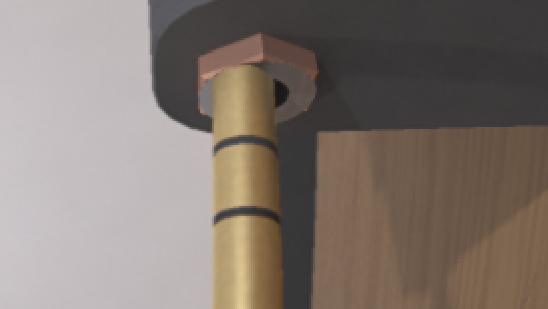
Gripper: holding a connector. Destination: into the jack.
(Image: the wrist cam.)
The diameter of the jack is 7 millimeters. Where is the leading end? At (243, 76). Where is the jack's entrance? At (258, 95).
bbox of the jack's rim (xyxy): [226, 77, 289, 112]
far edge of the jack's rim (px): (259, 112)
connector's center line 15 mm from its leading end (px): (246, 206)
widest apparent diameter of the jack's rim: 64 px
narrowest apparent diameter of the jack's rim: 35 px
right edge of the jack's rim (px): (289, 92)
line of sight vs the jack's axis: 56 degrees
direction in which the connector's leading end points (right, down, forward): [0.04, -0.89, 0.45]
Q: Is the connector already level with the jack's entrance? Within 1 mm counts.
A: yes
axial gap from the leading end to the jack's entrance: 0.3 mm
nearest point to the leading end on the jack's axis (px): (258, 97)
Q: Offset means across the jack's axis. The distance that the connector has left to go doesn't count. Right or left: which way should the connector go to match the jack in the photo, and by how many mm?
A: Right, 1.4 mm
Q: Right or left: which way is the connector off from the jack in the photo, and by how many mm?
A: Left, 1.4 mm
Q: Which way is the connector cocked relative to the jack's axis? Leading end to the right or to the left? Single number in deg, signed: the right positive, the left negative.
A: 4
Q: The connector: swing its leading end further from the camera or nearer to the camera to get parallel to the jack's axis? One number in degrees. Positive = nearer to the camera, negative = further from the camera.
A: 0
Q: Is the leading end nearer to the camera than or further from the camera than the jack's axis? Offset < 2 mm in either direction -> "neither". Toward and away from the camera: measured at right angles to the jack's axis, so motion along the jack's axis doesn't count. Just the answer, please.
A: nearer
